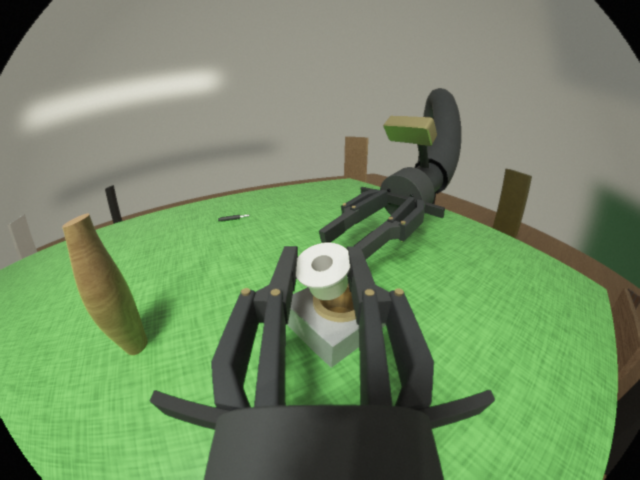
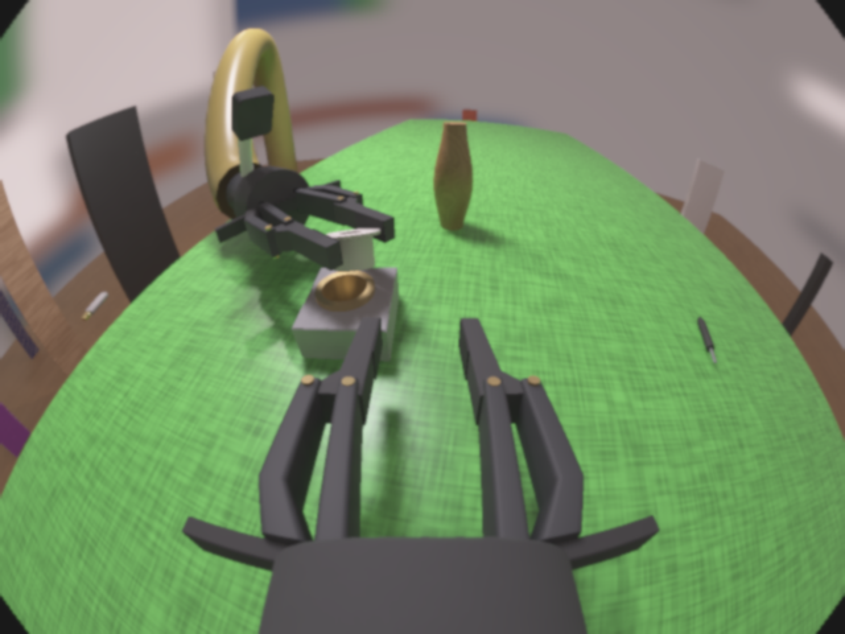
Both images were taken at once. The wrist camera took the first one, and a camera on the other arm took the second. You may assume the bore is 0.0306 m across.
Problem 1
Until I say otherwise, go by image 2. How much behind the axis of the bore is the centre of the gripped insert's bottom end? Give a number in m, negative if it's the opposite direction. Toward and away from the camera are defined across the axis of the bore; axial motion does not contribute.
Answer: 0.0029
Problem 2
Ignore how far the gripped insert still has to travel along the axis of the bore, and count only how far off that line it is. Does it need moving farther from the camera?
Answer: No.
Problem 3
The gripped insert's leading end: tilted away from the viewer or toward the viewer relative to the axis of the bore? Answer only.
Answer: toward
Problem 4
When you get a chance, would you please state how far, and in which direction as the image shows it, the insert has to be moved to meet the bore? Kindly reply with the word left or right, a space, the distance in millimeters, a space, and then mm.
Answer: left 8.5 mm
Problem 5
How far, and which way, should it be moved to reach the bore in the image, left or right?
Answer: 8.5 mm left
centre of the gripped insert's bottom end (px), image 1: [328, 283]
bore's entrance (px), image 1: [340, 298]
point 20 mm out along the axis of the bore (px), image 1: [341, 276]
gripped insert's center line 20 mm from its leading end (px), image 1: [322, 265]
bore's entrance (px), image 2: [344, 287]
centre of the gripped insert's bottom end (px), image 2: [354, 266]
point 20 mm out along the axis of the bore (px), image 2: [339, 261]
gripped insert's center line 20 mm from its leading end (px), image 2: [350, 236]
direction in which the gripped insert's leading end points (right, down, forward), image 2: [0.05, 0.93, 0.37]
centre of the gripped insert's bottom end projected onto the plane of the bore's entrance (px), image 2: [356, 282]
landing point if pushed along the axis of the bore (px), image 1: [328, 296]
